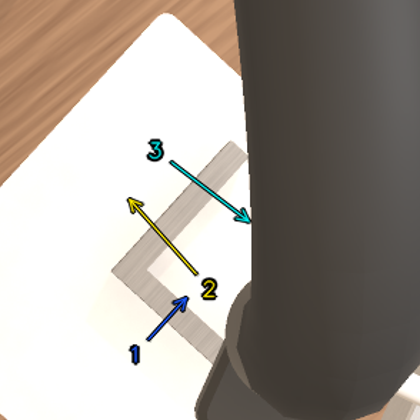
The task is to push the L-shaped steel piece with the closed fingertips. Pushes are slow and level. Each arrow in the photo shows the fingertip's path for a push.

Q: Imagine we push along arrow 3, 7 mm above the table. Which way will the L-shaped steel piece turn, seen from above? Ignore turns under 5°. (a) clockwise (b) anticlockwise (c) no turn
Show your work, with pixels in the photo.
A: The push goes from (171, 162) to (248, 221).
In the photo, it goes mostly right.
The center of mass is at (180, 257).
The push's line passes above the center of mass.
Pushing right, above the center of mass, turns it clockwise.
Answer: a
